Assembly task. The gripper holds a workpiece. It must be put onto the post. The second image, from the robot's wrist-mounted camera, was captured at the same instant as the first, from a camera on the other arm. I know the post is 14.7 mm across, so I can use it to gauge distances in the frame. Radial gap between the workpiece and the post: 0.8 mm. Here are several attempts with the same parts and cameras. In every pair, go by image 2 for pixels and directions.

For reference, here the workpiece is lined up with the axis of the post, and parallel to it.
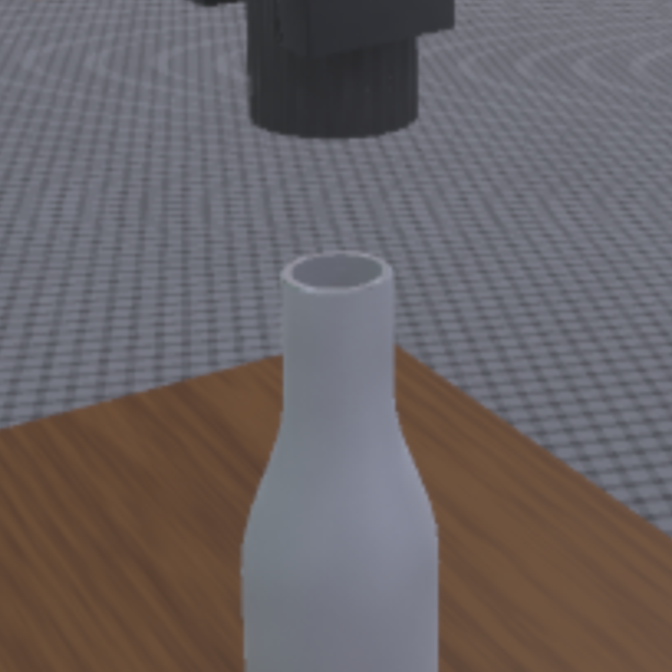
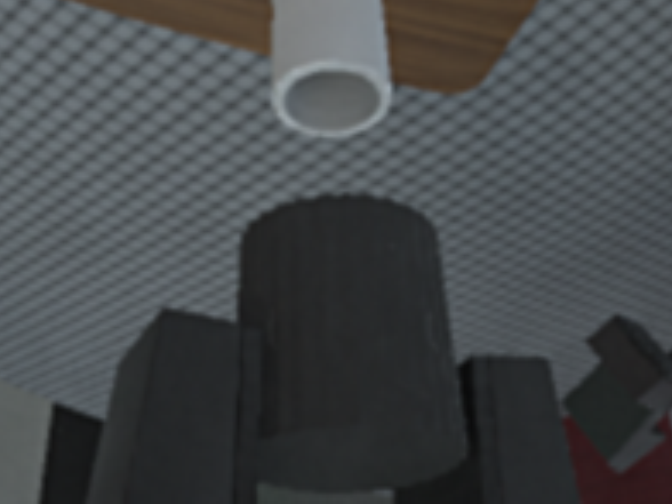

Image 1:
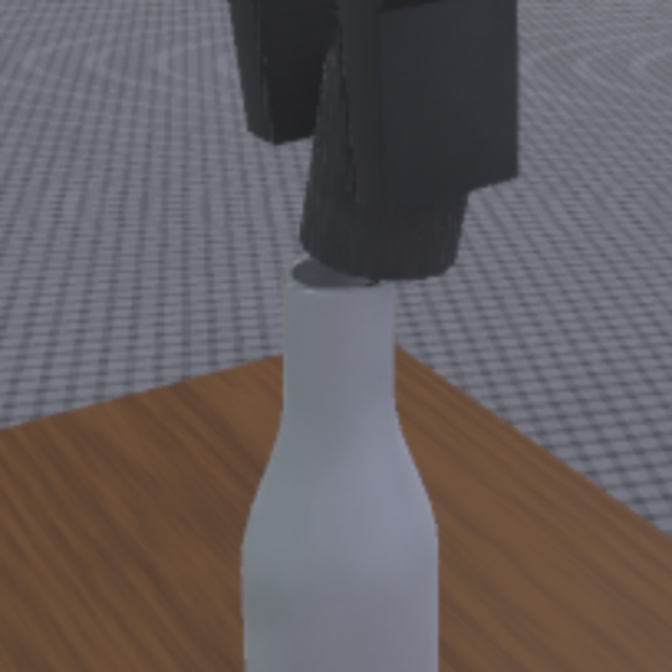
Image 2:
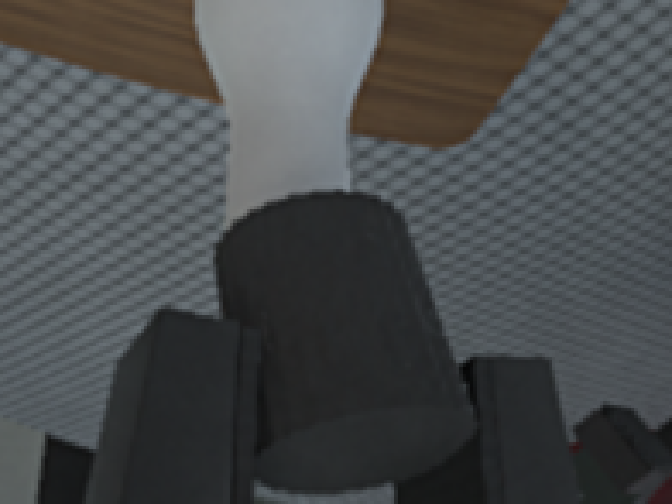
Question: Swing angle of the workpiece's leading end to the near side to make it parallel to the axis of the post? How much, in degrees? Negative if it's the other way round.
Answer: 2.9

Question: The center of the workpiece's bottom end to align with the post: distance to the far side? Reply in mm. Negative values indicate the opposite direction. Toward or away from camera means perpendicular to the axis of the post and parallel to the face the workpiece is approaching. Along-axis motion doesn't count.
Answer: 5.5

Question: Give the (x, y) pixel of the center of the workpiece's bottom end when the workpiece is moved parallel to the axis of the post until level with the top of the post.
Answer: (310, 230)

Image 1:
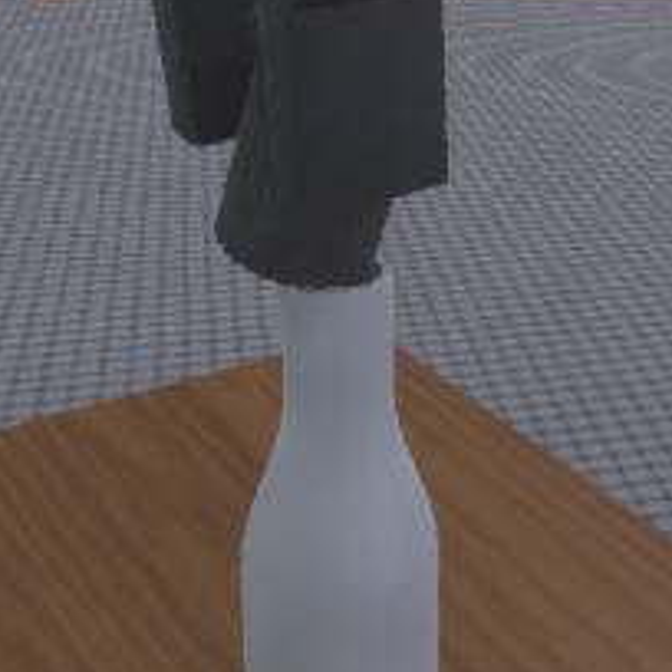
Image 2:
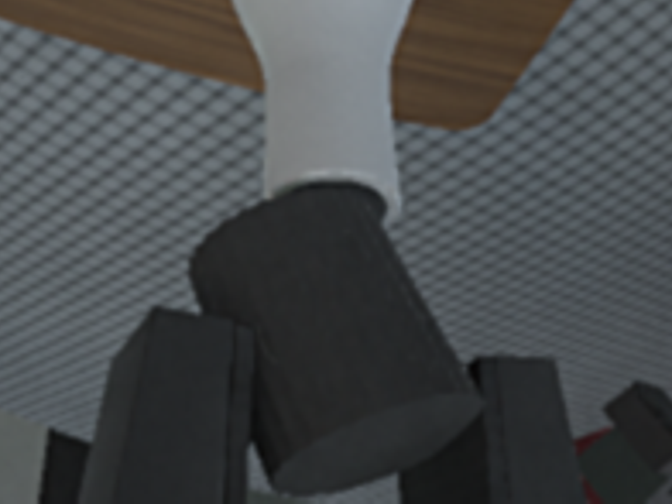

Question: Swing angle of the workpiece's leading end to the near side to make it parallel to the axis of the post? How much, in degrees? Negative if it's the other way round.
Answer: 0.4

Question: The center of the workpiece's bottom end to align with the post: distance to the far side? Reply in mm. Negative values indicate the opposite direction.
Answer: -2.1

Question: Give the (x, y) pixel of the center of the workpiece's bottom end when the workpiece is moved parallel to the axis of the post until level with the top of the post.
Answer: (283, 221)
